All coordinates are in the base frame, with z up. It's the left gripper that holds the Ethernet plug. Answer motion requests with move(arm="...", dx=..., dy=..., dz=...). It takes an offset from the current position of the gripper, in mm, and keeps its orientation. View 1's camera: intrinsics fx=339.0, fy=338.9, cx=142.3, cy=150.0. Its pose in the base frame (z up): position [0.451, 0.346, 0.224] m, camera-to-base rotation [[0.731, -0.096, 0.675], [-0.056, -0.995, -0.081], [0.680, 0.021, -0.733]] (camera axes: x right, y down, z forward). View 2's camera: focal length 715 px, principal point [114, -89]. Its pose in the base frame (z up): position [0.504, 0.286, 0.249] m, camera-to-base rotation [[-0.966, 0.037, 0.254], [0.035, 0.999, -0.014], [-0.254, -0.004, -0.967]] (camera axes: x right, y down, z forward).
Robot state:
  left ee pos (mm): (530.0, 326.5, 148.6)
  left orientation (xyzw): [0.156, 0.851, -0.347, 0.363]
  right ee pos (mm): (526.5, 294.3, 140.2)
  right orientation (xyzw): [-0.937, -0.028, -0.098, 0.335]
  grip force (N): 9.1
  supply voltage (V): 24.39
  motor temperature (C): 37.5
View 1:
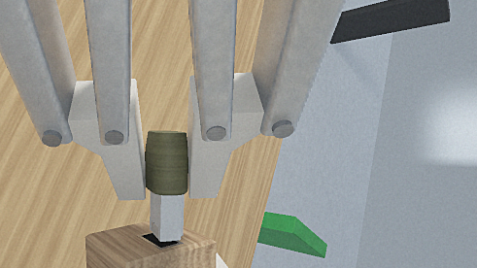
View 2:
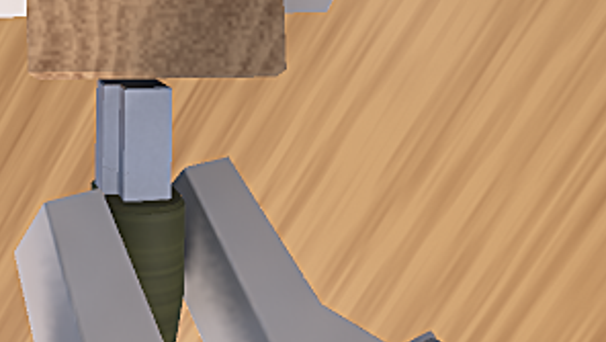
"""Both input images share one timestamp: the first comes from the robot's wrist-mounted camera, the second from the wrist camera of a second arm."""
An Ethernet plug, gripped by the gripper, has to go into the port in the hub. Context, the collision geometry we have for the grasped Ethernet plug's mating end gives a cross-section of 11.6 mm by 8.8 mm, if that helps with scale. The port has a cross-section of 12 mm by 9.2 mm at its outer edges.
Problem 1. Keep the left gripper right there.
move(arm="left", dx=0.0, dy=0.0, dz=0.0)

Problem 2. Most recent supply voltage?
24.39 V
